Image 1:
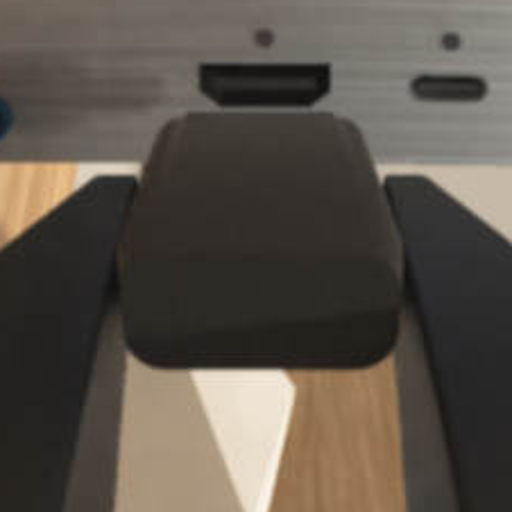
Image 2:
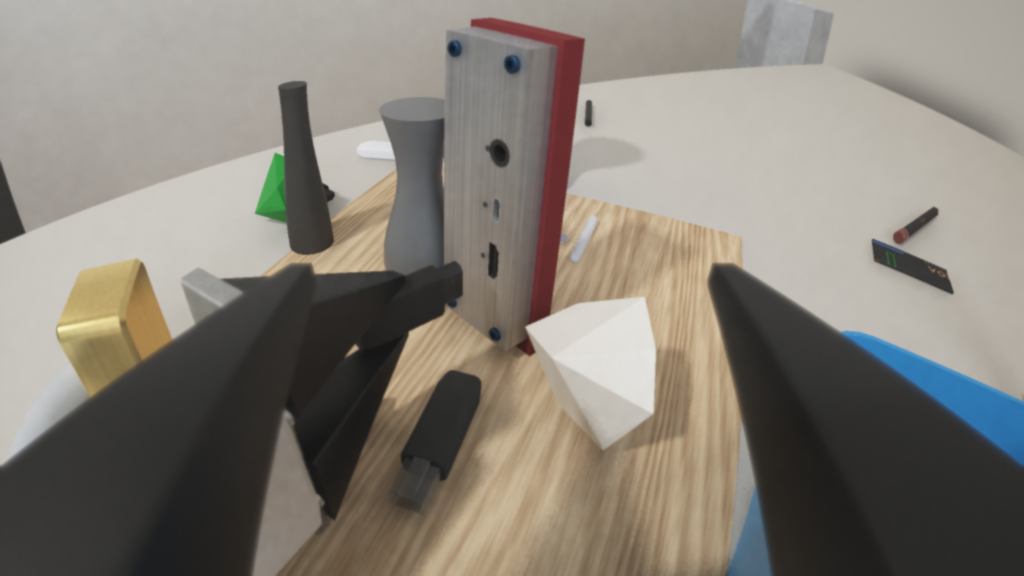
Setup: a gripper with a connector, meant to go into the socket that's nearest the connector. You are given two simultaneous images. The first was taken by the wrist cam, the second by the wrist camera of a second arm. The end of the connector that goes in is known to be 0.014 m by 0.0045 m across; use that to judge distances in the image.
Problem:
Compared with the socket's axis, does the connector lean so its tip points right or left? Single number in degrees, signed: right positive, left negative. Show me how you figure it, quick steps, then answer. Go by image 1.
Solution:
Tip at (260, 134)
30 mm back along its center line: (260, 249)
If it were straight, that would be at (259, 262)
The difference has a component of 0.8 px right
At about 14.59 px/mm, that's 0.8 / 14.59 = 0.1 mm
Its tail end leans asin(0.1 / 30) = 0° that way
Final answer: 0

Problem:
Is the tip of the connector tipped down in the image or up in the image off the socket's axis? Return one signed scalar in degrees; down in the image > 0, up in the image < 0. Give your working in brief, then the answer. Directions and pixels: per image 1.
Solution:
Tip at (260, 134)
30 mm back along its center line: (260, 249)
If it were straight, that would be at (259, 262)
The difference has a component of 13.1 px up in the image
At about 13.33 px/mm, that's 13.1 / 13.33 = 1.0 mm
Its tail end leans asin(1.0 / 30) = 2° that way, so its tip points down in the image
Final answer: 2

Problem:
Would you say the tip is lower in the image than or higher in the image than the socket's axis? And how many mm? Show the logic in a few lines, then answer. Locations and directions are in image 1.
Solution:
Tip at (260, 134), socket at (264, 85)
Gap along the axis ≈ 16.2 mm
Pushed straight in, it lands at (260, 91)
Its miss has a component of 6.0 px down in the image
Scale that way ≈ 8.7 px/mm
Offset = 6.0 / 8.7 = 0.7 mm
Final answer: lower, 0.7 mm

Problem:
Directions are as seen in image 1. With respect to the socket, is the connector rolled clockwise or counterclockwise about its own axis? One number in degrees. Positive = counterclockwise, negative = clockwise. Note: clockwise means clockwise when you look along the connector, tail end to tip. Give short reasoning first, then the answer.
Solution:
Across its tip, its midline runs from (187, 134) to (332, 134)
Matched to the socket, that would run from (187, 133) to (332, 134)
So it's rolled about 0°
Final answer: 0
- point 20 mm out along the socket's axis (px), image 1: (265, 139)
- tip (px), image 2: (459, 280)
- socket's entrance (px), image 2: (493, 261)
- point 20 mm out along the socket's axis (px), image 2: (449, 282)
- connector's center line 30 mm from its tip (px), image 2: (383, 314)
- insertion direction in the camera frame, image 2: [0.72, -0.38, 0.58]
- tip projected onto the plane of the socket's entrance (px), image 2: (494, 263)

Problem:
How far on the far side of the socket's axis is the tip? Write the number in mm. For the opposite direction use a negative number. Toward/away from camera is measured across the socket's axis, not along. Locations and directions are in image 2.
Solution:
-0.2
